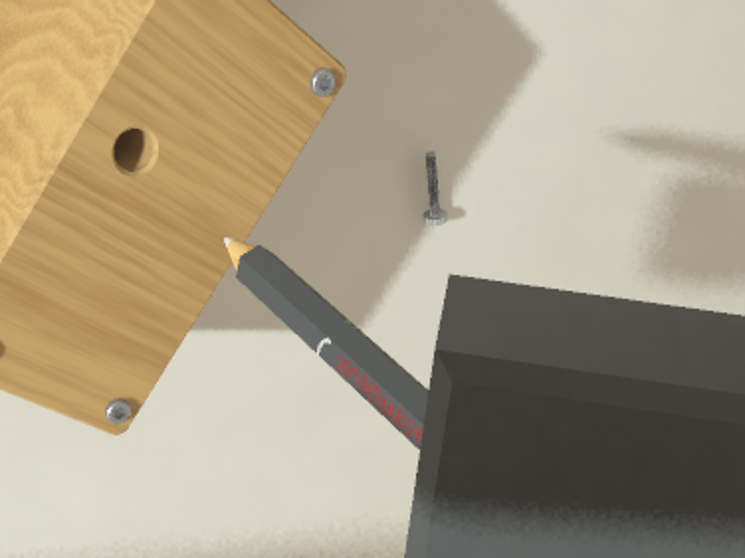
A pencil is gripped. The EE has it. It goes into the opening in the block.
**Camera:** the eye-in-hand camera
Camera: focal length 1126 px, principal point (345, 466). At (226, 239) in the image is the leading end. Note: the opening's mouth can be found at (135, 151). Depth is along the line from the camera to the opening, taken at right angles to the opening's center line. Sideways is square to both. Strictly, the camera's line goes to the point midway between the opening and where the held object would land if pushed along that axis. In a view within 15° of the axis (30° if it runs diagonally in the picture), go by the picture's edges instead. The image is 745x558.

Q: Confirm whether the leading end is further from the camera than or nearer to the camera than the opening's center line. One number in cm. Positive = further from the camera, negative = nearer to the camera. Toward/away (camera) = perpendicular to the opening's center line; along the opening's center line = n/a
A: -0.22
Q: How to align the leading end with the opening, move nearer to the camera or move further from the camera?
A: further
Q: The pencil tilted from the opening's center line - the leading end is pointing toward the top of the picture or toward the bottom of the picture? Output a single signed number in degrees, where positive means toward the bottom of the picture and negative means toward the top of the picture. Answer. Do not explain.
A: -5
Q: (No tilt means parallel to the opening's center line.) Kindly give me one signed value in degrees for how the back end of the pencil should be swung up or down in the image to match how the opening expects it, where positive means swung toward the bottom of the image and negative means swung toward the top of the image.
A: -5°
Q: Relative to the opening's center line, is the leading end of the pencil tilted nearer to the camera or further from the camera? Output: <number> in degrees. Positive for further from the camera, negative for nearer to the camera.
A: -5
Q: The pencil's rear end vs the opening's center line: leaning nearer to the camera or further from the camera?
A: further
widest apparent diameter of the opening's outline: 44 px
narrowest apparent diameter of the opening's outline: 39 px
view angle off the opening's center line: 31 deg
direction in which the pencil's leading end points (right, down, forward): [-0.56, -0.58, 0.59]
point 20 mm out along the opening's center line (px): (186, 185)
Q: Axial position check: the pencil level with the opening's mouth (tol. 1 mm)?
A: no
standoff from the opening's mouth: 4.07 cm
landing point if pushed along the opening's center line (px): (116, 162)
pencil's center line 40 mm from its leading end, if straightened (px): (372, 341)
